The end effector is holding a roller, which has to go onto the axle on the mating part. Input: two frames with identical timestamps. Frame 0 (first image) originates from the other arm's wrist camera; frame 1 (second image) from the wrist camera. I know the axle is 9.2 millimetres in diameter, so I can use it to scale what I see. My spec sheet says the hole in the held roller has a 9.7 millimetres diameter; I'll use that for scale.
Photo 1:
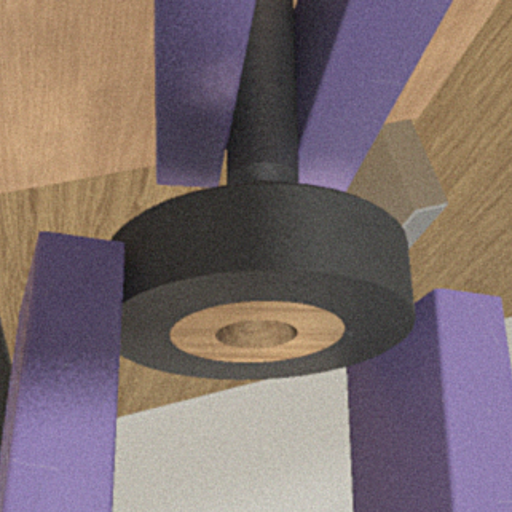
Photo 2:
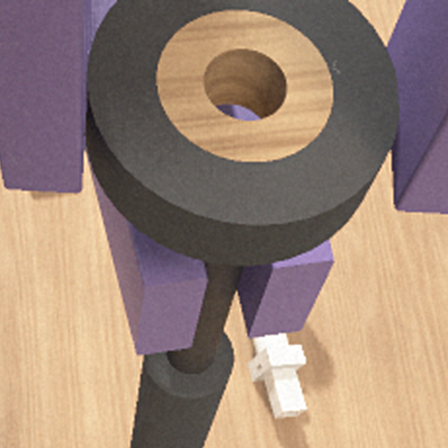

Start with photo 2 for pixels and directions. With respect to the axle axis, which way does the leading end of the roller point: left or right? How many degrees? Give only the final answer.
Left, 2 degrees
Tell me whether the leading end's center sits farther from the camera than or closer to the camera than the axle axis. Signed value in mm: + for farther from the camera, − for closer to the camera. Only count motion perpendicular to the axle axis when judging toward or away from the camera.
0.5
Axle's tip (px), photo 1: [262, 193]
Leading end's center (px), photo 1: [253, 256]
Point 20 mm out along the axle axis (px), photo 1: [264, 341]
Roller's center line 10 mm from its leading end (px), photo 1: [256, 333]
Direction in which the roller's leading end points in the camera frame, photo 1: [0.00, -0.95, 0.30]
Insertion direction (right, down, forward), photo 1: [0.02, -0.95, 0.31]
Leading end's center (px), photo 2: [230, 137]
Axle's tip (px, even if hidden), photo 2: [233, 187]
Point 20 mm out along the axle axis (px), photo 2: [258, 89]
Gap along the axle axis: 9.5 mm
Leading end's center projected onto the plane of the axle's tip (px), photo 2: [220, 181]
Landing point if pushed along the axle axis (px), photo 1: [252, 187]
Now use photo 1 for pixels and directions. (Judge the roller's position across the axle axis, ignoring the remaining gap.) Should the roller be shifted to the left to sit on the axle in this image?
No
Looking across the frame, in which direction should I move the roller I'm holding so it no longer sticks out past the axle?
To the right.
